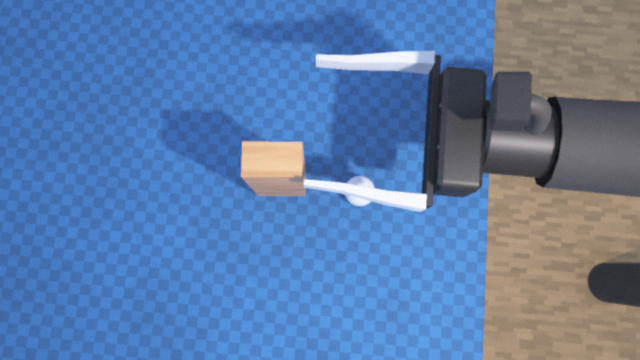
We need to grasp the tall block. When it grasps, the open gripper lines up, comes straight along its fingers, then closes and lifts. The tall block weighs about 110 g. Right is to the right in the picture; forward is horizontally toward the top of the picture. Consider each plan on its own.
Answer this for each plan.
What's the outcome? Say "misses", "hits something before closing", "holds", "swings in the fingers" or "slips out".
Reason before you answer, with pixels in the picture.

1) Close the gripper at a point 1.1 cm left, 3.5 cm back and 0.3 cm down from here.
Open fingertips: (290, 224) and (301, 104)
Their height above the table: 12.5 cm
Way in: clear.
The fingers overlap it by 0.5 cm from their tips.
Width at the pads: 2.9 cm
Once gripped, the pads press on it head-on.
Weight: about 110 g
Center of mass: (277, 172)
The pads can hold that.
Answer: holds

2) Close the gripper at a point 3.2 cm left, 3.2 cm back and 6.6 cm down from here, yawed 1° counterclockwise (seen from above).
Open fingertips: (272, 226) and (281, 121)
Their height above the table: 6.2 cm
Way in: clear.
The fingers overlap it by 2.6 cm from their tips.
Width at the pads: 3.0 cm
Once gripped, the pads press on it head-on.
Weight: about 110 g
Center of mass: (277, 172)
The pads can hold that.
Answer: holds
